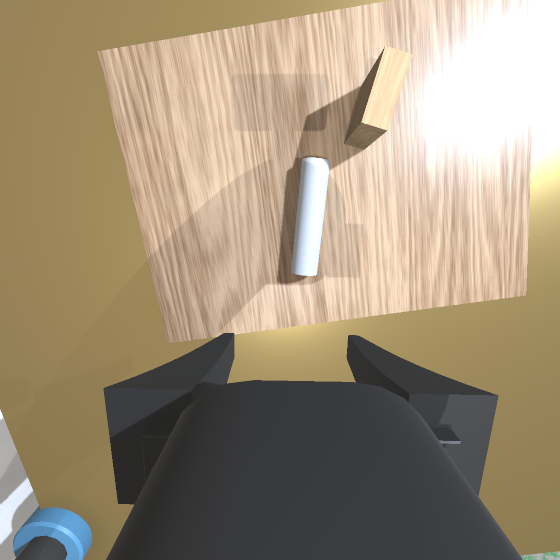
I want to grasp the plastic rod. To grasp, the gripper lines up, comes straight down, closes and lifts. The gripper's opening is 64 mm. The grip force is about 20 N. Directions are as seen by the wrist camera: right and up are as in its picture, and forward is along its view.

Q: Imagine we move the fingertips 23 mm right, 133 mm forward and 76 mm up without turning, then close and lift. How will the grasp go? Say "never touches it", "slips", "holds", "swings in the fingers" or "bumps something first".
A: holds

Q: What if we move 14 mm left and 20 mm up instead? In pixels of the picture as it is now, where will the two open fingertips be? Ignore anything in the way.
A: [210, 308] and [323, 310]

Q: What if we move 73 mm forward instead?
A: [248, 324] and [326, 325]

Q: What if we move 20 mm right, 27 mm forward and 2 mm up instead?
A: [271, 332] and [367, 334]

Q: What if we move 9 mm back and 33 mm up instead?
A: [231, 287] and [351, 289]

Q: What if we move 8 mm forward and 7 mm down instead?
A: [236, 353] and [344, 355]

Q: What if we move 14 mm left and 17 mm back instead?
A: [201, 352] and [327, 354]

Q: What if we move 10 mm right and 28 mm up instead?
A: [251, 294] and [364, 296]

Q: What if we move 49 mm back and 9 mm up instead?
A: [214, 348] and [376, 351]
